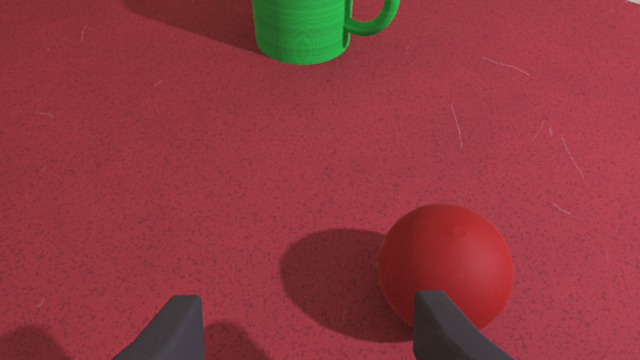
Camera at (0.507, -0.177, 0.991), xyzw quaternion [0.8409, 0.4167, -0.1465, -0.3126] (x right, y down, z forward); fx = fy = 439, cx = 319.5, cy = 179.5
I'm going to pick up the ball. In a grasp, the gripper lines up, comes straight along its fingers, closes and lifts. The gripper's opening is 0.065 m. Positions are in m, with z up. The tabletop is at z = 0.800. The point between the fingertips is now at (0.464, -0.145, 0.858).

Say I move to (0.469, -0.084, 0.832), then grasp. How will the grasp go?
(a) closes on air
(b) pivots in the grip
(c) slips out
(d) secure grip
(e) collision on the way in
d

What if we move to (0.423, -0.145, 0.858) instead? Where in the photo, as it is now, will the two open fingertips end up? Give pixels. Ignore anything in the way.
(148, 237) and (331, 234)

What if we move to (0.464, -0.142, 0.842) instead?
(220, 341) and (411, 336)

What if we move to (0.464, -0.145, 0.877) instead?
(190, 301) and (425, 296)

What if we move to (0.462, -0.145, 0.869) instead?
(192, 307) and (415, 302)
